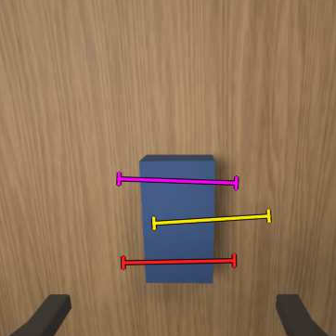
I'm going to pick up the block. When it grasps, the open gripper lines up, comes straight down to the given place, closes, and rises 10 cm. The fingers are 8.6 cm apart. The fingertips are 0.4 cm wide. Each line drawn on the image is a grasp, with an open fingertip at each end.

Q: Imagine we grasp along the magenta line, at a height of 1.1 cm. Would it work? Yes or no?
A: Yes
